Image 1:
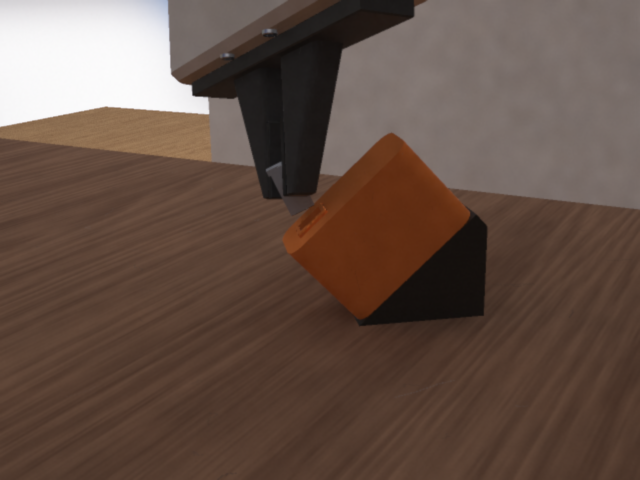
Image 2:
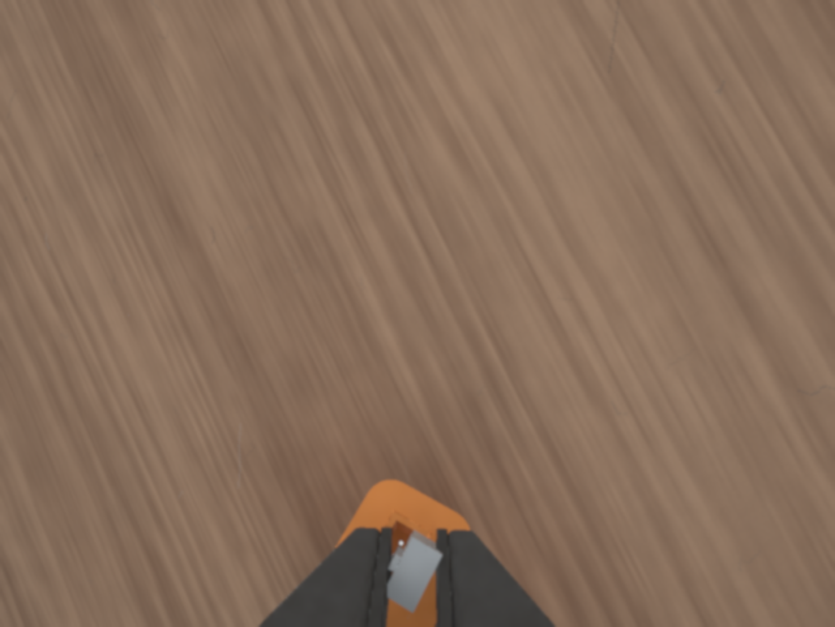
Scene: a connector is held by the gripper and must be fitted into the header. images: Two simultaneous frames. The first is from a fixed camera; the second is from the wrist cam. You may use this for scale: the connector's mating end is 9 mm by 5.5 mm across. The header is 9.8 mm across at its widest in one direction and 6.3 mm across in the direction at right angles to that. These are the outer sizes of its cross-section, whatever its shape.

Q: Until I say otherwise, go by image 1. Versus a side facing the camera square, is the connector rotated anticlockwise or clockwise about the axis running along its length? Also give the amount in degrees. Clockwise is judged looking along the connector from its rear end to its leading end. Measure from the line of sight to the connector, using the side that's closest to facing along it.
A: clockwise, 1 deg

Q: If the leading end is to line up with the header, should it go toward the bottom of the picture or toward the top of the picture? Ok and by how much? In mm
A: down, 1 mm

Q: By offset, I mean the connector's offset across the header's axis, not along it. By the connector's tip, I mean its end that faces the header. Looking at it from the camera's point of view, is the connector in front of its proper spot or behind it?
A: behind

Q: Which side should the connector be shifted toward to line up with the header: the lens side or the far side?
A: the lens side

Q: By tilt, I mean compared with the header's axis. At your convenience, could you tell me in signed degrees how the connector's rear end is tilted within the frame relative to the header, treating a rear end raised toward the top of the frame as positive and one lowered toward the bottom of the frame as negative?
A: +19°

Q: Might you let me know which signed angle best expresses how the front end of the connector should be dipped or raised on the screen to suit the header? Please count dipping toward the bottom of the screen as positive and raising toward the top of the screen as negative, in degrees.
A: -19°

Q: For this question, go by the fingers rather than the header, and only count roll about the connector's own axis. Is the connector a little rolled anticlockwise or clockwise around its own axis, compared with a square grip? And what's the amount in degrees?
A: clockwise, 28 deg
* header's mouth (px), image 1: (309,218)
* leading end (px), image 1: (302,209)
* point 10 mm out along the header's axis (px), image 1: (289,199)
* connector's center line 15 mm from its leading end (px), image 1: (283,171)
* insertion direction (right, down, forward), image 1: [0.68, 0.66, 0.32]
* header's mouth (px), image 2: (397,548)
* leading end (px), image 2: (414,556)
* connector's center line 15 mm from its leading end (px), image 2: (413,570)
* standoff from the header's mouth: 3 mm
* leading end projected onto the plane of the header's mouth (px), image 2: (414,559)
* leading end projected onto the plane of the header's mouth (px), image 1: (308,215)

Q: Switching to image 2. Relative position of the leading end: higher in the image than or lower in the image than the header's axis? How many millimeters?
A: lower, 2 mm

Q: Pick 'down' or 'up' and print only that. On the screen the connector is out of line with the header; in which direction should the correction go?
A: up
